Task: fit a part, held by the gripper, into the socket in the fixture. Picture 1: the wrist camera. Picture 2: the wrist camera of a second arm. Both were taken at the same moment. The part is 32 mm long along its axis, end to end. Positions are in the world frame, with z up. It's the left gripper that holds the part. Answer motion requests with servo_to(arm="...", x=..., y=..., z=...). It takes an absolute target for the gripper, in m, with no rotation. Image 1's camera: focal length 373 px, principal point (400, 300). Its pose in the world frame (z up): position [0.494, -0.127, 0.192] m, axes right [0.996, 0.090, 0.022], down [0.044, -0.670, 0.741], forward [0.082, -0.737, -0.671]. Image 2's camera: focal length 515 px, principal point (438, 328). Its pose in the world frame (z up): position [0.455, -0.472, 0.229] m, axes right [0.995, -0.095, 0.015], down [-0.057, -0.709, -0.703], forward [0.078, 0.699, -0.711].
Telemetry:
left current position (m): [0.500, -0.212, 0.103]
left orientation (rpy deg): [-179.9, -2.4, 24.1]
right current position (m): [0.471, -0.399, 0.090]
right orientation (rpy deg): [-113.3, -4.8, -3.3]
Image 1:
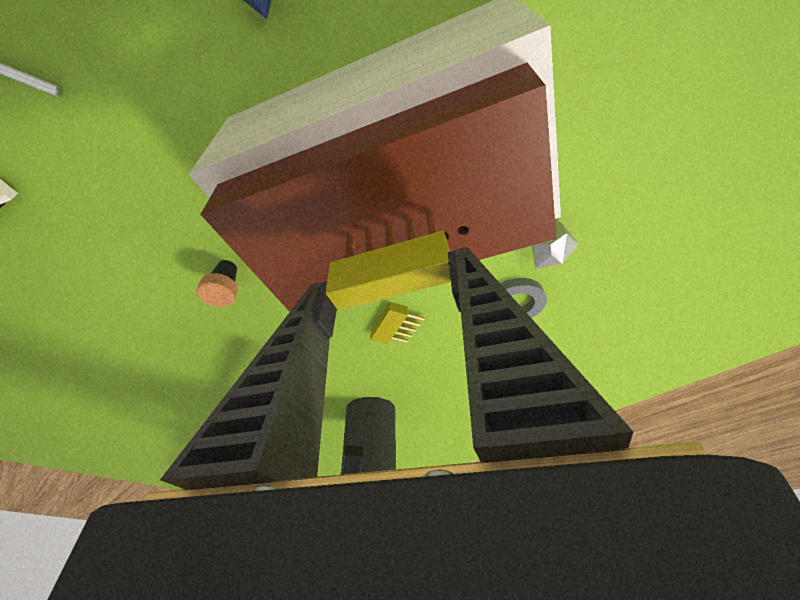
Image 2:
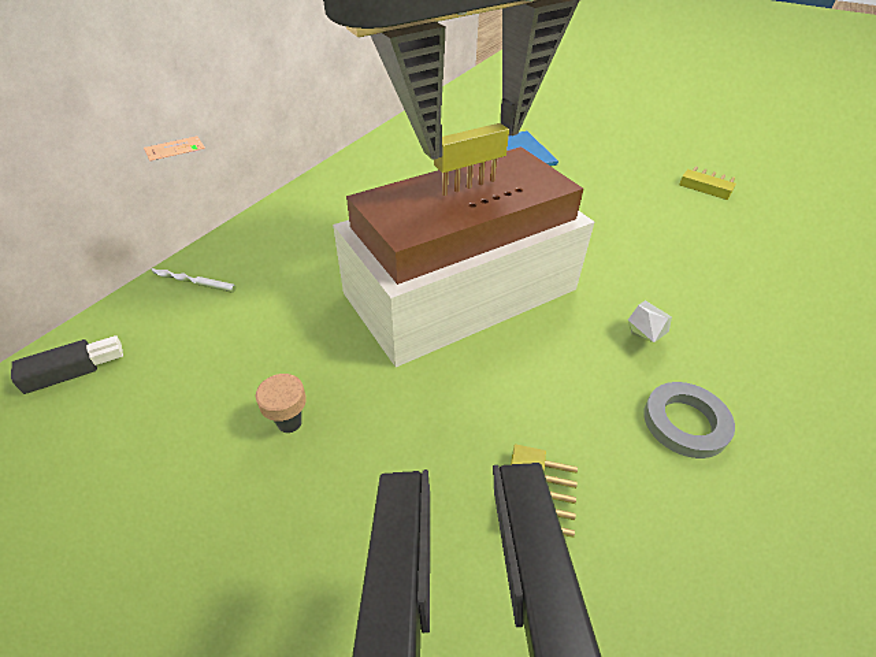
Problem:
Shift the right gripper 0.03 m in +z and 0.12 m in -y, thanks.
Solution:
servo_to(arm="right", x=0.471, y=-0.519, z=0.120)

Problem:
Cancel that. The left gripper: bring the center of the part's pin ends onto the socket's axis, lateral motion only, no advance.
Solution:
servo_to(arm="left", x=0.514, y=-0.220, z=0.103)
